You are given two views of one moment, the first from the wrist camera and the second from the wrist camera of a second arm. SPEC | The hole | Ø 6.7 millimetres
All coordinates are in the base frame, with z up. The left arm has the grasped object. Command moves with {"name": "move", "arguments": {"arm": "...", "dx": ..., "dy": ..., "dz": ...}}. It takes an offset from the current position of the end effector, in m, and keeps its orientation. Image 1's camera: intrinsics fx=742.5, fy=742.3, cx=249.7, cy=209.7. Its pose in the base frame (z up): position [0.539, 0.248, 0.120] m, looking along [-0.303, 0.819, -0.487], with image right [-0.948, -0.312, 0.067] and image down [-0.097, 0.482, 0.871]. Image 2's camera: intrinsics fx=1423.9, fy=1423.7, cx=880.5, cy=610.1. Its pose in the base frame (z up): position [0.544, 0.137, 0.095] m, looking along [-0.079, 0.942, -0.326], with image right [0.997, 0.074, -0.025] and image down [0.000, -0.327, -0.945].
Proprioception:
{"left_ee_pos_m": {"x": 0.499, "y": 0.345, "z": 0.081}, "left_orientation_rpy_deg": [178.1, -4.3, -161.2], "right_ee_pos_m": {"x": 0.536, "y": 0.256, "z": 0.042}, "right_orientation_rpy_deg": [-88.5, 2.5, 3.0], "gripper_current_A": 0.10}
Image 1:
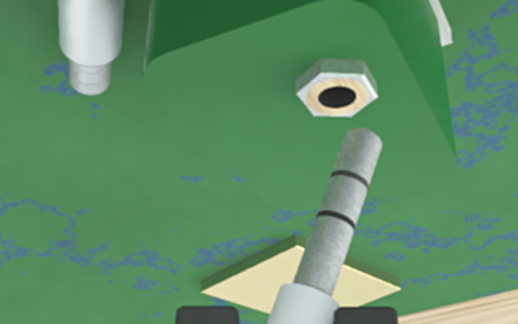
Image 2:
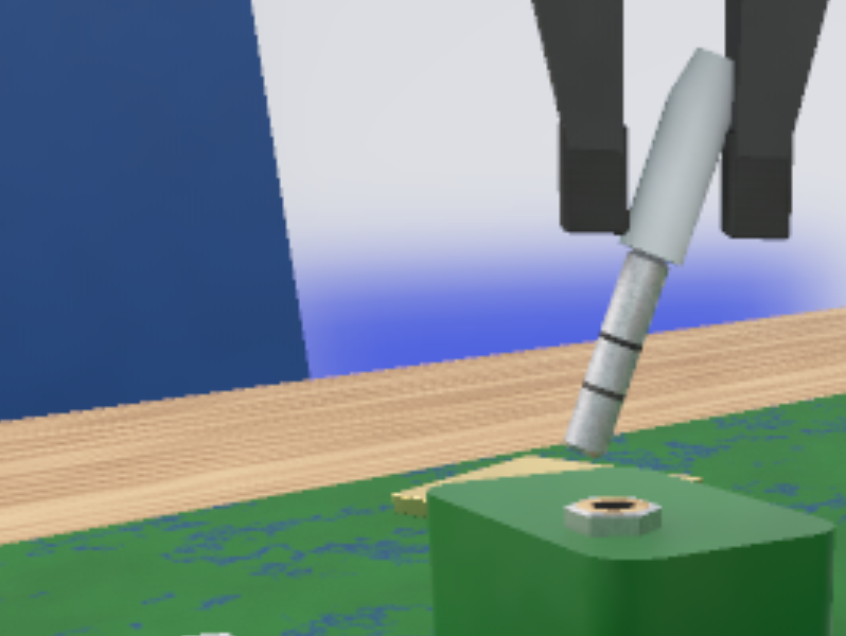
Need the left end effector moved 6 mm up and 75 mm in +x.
{"name": "move", "arguments": {"arm": "left", "dx": 0.075, "dy": 0.000, "dz": 0.006}}
